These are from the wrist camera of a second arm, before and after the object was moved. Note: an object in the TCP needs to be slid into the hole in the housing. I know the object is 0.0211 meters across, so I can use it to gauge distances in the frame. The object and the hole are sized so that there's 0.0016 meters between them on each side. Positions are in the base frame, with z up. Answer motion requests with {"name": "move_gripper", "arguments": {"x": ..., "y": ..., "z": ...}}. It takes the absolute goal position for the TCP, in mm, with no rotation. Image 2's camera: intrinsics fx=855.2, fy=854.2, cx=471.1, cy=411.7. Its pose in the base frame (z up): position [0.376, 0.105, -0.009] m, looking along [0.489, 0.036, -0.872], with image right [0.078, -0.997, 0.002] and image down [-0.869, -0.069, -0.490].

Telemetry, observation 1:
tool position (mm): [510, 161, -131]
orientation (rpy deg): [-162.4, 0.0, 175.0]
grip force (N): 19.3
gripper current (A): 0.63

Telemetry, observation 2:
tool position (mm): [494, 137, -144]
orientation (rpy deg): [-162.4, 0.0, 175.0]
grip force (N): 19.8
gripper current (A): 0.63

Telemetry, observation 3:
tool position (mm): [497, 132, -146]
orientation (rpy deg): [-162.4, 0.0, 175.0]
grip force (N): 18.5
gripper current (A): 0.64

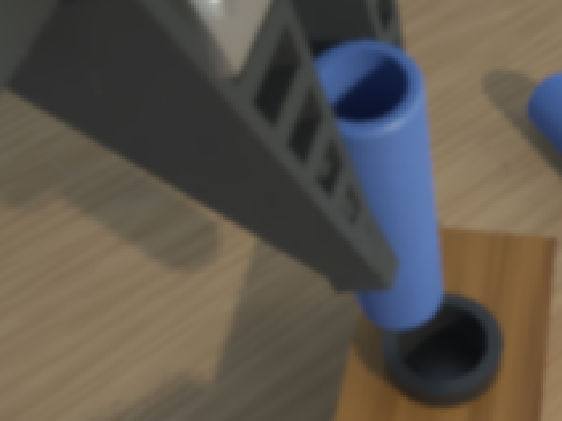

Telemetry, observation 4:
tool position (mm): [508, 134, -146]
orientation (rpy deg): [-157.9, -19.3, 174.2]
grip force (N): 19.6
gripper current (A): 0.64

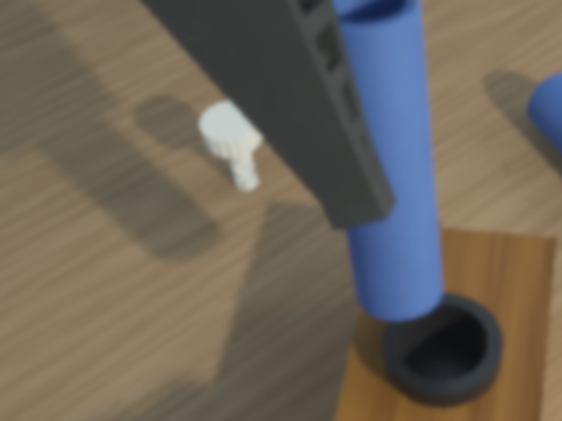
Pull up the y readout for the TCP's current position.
134
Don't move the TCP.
{"name": "move_gripper", "arguments": {"x": 508, "y": 134, "z": -146}}
